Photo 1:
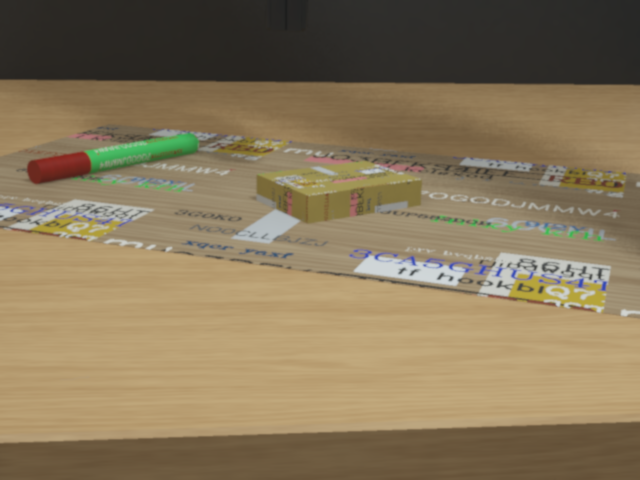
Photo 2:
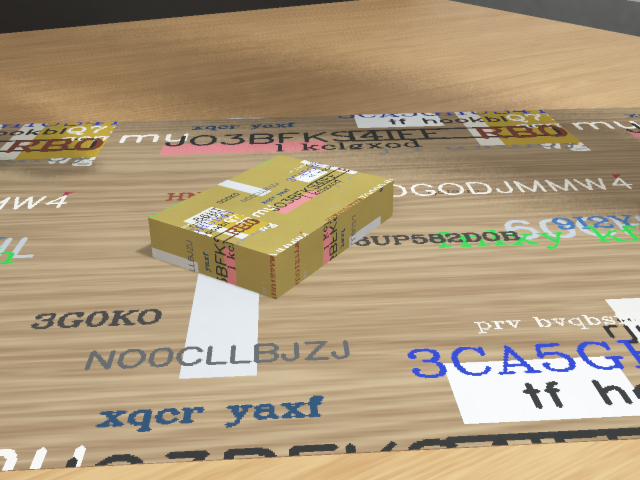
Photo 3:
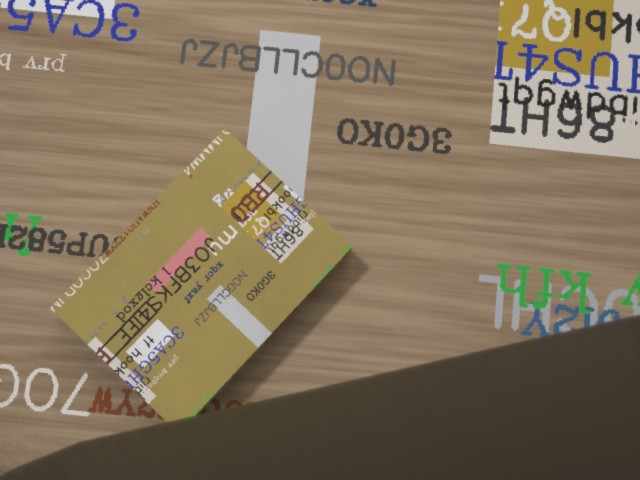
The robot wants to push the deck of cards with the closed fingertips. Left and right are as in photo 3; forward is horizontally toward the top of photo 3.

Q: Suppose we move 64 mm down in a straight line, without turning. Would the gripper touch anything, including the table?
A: No
